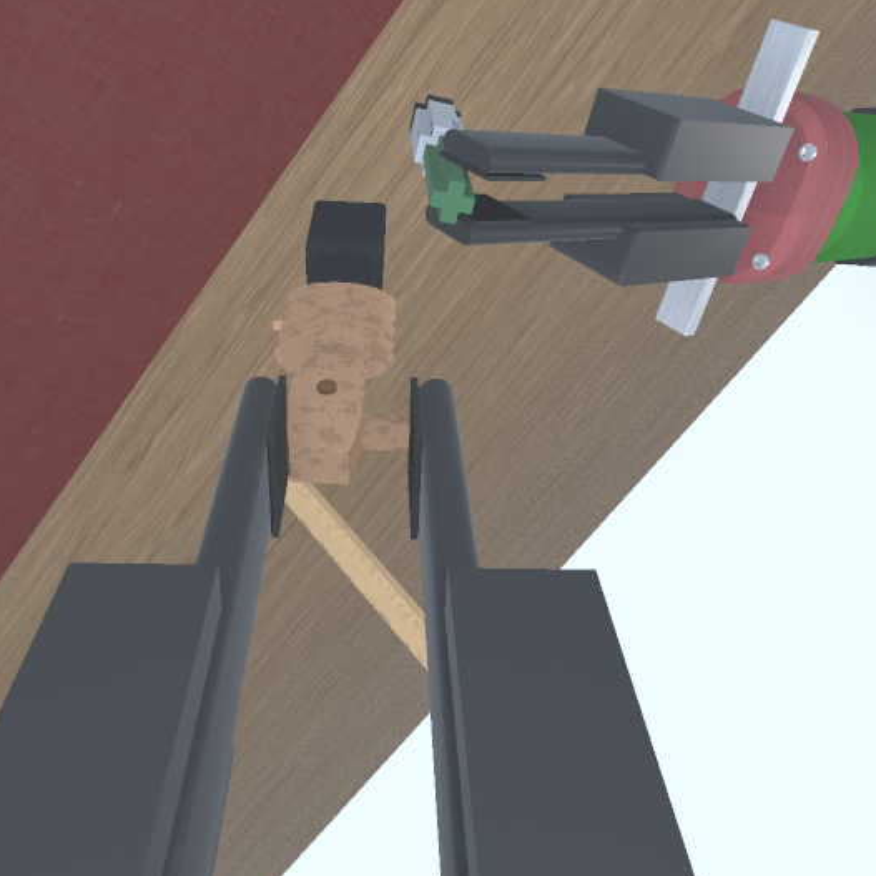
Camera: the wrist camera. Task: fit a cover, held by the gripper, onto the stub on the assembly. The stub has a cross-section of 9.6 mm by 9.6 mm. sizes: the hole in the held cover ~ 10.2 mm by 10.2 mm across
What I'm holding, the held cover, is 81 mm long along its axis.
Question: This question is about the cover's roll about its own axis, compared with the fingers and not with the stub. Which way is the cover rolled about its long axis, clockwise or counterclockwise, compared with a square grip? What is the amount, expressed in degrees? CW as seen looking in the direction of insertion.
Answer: 1° clockwise
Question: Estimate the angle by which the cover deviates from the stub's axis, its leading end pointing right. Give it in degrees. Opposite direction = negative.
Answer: 2
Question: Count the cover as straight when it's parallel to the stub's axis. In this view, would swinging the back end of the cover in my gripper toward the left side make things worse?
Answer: Yes
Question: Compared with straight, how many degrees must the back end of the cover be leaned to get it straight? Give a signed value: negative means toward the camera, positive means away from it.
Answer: -8°
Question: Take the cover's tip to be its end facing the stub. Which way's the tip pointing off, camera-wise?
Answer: Toward the camera.
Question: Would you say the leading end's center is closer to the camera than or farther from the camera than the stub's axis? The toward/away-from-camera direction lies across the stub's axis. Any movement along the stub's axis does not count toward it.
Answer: Farther
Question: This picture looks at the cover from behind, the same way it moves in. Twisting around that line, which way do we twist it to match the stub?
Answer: Clockwise.
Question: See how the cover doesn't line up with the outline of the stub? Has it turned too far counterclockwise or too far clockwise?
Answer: counterclockwise
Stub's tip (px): (452, 202)
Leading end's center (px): (349, 234)
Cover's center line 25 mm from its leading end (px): (342, 289)
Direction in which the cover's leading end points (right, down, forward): [0.04, -0.60, 0.80]
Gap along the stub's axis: 1 mm
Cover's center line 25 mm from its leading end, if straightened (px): (346, 274)
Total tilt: 8°
